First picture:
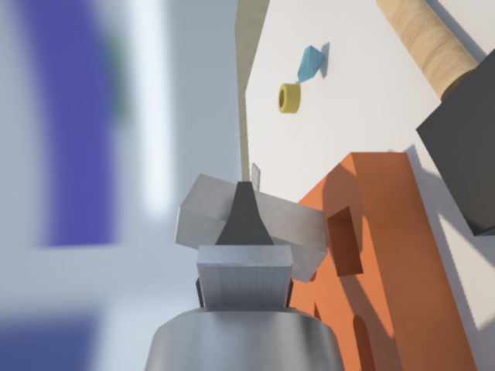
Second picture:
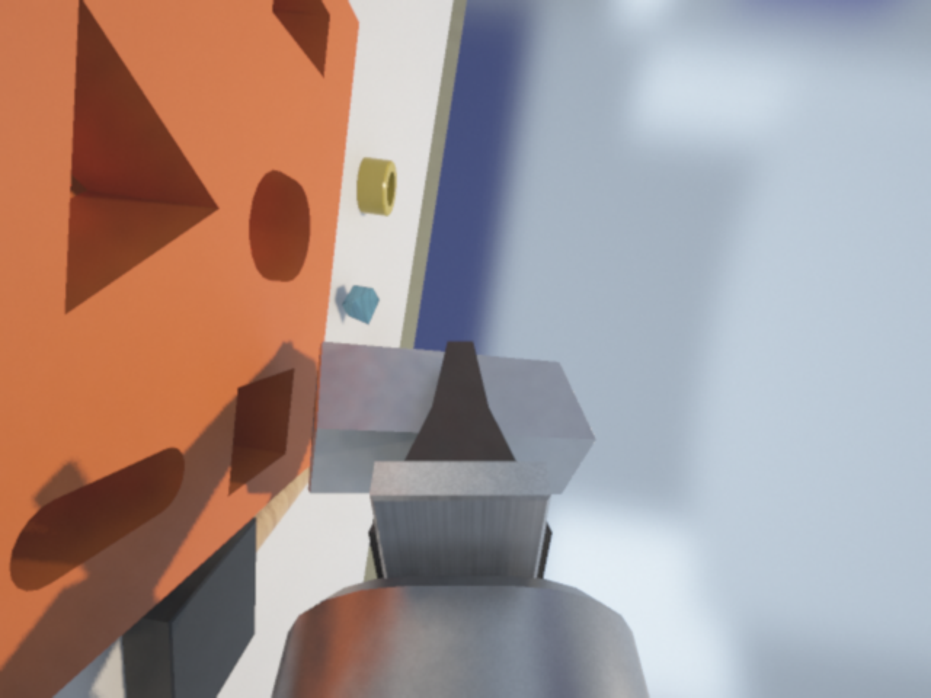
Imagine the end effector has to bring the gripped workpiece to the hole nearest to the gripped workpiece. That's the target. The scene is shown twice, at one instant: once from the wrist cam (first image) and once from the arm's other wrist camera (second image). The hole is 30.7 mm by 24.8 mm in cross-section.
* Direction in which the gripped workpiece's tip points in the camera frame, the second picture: [-0.96, -0.08, -0.28]
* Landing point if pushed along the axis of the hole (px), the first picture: (338, 245)
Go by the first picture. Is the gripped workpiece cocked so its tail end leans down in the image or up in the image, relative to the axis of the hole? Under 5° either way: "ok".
Up
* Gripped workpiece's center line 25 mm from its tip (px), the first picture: (268, 231)
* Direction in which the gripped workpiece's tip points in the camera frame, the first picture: [0.96, 0.30, 0.01]
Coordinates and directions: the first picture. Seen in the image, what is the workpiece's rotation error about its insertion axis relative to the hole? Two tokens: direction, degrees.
anticlockwise 31.8
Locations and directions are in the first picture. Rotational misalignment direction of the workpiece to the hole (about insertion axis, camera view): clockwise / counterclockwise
counterclockwise
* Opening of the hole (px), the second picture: (265, 425)
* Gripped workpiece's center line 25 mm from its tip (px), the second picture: (414, 419)
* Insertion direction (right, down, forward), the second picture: [-0.99, -0.15, 0.05]
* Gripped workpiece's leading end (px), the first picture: (316, 246)
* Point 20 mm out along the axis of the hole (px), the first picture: (304, 244)
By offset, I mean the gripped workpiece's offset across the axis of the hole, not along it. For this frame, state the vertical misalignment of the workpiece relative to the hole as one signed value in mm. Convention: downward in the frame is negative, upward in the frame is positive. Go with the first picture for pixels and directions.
-1.0 mm
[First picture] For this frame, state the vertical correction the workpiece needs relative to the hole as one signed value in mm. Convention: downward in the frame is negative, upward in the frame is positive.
+1.0 mm
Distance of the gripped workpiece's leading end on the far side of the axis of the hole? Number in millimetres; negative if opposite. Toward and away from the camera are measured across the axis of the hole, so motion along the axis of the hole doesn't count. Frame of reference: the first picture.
4.6
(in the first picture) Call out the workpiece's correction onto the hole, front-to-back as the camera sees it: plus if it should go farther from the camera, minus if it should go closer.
-4.6 mm
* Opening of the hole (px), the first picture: (342, 242)
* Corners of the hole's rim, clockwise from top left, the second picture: (237, 387), (294, 367), (285, 453), (227, 497)
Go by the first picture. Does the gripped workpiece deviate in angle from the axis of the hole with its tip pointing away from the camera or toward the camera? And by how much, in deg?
4.0° toward
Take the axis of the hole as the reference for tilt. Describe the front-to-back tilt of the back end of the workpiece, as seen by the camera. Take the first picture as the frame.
Leaning away from the camera
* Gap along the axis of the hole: 12.1 mm
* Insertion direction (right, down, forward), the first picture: [0.99, -0.02, 0.16]
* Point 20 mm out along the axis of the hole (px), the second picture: (343, 437)
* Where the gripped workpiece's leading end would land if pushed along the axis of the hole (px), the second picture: (266, 407)
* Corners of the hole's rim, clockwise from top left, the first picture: (326, 218), (348, 205), (363, 273), (337, 276)
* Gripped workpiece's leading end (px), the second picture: (314, 414)
